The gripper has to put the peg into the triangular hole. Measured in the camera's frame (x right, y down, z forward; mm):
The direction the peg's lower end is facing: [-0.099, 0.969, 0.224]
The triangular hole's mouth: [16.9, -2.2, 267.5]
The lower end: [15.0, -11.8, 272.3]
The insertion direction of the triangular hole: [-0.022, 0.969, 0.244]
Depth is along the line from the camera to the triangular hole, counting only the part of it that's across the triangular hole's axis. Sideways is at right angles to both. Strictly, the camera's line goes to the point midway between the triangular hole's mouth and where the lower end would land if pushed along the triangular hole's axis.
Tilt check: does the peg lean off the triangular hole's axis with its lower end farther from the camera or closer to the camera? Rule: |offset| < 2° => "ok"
ok

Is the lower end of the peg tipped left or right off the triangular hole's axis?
left

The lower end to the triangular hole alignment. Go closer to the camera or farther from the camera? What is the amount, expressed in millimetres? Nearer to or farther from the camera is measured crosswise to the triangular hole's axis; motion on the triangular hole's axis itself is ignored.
closer, 7 mm

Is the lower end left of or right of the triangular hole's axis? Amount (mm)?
left, 3 mm
